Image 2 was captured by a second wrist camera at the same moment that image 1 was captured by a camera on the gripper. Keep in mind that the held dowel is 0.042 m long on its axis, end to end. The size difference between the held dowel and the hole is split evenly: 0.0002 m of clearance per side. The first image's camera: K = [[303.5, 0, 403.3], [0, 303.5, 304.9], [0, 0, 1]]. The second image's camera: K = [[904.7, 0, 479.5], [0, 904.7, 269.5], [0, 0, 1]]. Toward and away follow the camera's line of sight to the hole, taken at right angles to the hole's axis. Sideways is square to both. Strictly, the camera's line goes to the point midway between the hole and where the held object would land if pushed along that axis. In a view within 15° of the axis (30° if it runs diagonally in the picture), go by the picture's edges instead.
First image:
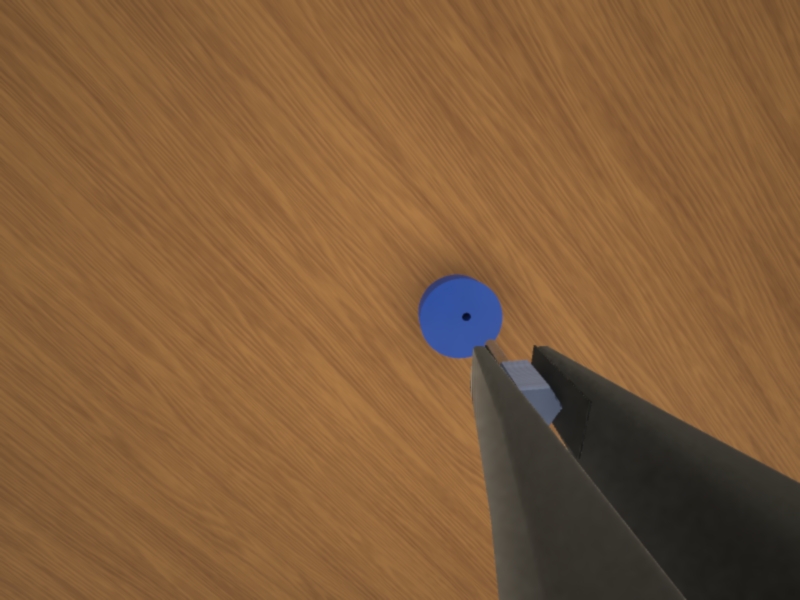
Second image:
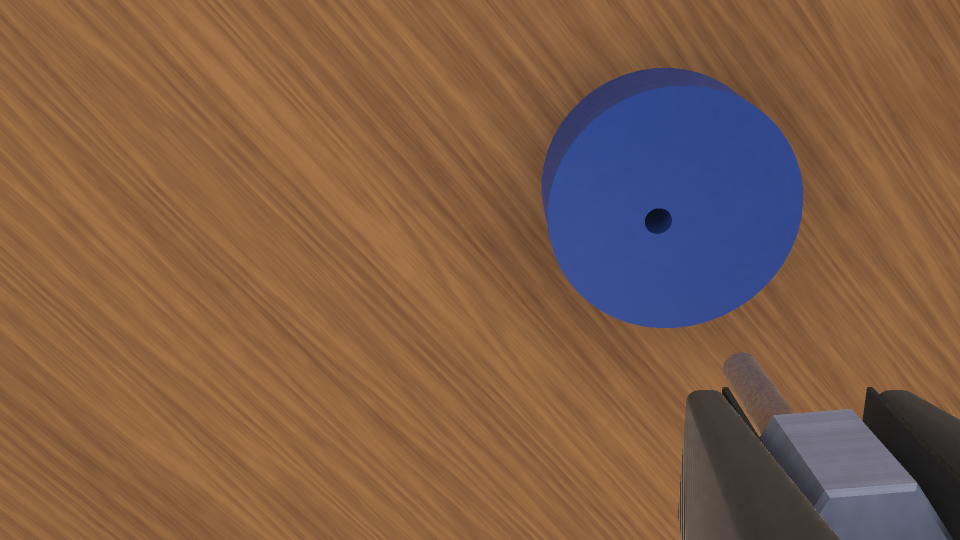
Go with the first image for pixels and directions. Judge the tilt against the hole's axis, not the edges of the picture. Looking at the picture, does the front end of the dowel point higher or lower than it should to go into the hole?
higher
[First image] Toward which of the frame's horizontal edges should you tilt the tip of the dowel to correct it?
Toward the bottom edge
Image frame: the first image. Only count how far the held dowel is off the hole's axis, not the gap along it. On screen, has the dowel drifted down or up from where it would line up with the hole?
Up
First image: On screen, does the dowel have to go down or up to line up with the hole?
Down
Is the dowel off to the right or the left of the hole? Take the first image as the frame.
It's off to the left.
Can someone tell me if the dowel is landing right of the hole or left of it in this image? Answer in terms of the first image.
It's landing left of it.
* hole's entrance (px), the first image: (466, 316)
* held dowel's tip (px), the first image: (490, 344)
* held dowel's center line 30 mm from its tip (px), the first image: (517, 385)
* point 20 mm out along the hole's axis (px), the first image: (474, 326)
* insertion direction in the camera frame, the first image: [0.00, -0.22, 0.98]
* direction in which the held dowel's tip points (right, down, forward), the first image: [0.00, -0.29, 0.96]
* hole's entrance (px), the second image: (658, 221)
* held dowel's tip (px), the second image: (740, 368)
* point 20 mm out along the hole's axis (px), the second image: (679, 259)
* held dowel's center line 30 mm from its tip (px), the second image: (820, 485)
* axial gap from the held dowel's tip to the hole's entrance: 53.7 mm
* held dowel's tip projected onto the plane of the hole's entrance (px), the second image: (664, 234)
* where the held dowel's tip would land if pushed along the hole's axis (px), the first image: (464, 312)
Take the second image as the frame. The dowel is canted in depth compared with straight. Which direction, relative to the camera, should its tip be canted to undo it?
Toward the camera
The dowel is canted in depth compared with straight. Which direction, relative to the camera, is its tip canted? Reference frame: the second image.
Away from the camera
